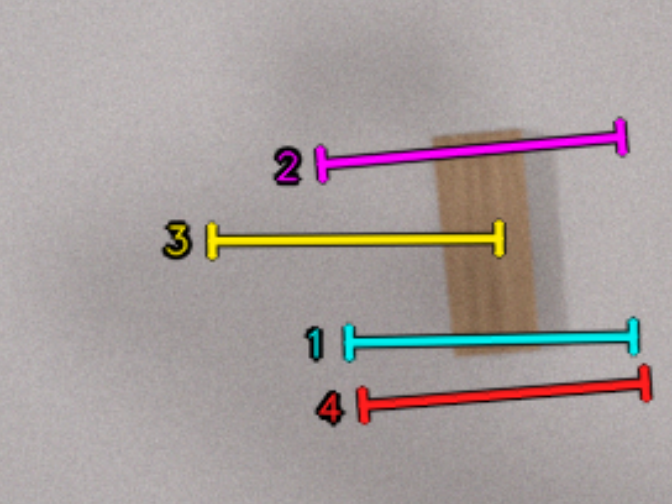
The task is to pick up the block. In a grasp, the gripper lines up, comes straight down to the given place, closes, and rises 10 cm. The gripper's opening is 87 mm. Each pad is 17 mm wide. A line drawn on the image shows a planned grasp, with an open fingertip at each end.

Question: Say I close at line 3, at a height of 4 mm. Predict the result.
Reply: A finger hits the block on the way in.
